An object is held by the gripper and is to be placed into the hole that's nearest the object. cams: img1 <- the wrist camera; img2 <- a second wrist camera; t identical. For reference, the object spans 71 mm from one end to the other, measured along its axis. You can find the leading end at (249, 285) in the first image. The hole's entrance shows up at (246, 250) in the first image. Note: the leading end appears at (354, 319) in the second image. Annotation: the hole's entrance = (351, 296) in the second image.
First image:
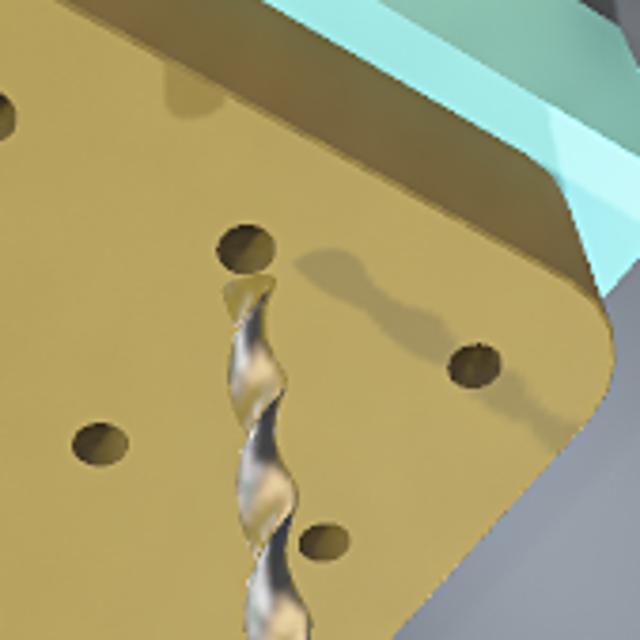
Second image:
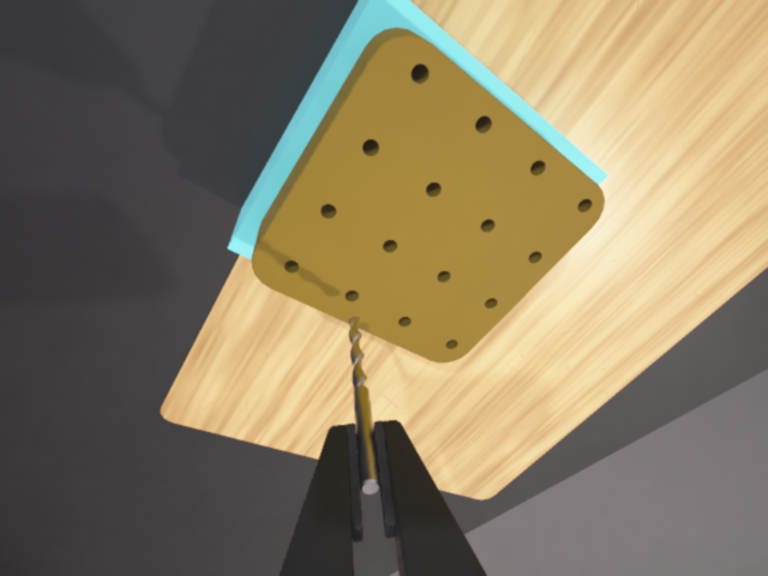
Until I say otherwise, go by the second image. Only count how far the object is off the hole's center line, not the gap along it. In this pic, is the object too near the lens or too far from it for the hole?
Too far
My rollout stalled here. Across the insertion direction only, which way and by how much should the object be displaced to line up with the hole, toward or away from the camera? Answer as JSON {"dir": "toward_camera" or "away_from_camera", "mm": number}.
{"dir": "toward_camera", "mm": 3}
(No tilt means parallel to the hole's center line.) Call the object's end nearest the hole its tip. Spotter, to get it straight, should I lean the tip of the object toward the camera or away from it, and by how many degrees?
Toward the camera, 7.9°
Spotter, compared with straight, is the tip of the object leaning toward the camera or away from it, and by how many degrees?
Away from the camera, 7.9°
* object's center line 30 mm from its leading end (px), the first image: (274, 582)
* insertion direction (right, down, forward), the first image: [-0.13, -0.59, 0.80]
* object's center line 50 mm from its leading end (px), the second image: (363, 419)
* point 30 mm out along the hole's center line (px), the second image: (356, 351)
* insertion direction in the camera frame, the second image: [-0.13, -0.57, 0.81]
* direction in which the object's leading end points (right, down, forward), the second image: [-0.14, -0.45, 0.88]
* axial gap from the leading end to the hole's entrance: 10 mm
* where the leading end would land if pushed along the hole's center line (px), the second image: (352, 303)
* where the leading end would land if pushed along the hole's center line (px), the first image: (243, 218)
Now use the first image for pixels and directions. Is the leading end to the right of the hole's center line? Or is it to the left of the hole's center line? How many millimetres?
0 mm
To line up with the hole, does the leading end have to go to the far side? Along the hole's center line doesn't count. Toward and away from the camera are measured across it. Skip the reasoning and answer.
yes
